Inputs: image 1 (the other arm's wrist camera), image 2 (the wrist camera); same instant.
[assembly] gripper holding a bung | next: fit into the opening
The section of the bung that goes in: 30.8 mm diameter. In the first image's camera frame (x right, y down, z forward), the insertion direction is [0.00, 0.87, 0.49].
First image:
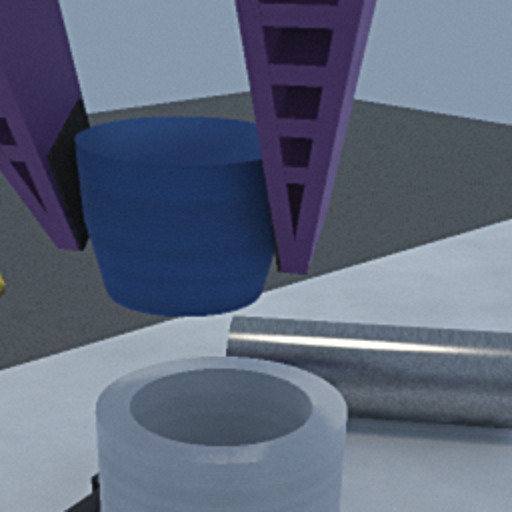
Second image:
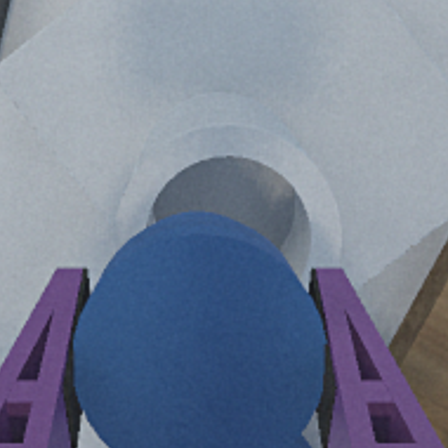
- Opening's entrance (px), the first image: [221, 404]
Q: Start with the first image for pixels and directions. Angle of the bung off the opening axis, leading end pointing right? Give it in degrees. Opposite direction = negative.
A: -0.9
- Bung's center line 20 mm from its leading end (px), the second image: [199, 347]
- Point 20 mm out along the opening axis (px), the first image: [222, 291]
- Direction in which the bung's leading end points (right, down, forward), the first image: [-0.02, 0.86, 0.51]
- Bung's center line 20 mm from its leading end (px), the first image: [184, 161]
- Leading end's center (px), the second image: [196, 288]
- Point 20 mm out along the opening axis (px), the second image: [233, 277]
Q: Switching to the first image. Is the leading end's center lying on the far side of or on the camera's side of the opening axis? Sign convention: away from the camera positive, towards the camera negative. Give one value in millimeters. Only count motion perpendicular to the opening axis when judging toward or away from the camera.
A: 0
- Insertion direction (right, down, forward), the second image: [0.00, -0.03, 1.00]
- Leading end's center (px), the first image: [184, 288]
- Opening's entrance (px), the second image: [228, 238]
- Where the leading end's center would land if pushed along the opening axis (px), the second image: [197, 247]
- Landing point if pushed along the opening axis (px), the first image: [185, 403]
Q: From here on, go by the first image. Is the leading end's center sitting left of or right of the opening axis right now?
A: Left
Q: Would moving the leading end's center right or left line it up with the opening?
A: Right
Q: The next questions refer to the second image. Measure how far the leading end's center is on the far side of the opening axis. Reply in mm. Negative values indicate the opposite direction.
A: 1
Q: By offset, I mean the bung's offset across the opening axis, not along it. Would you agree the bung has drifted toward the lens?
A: No
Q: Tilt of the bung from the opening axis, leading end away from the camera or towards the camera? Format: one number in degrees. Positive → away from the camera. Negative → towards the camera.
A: -1.0
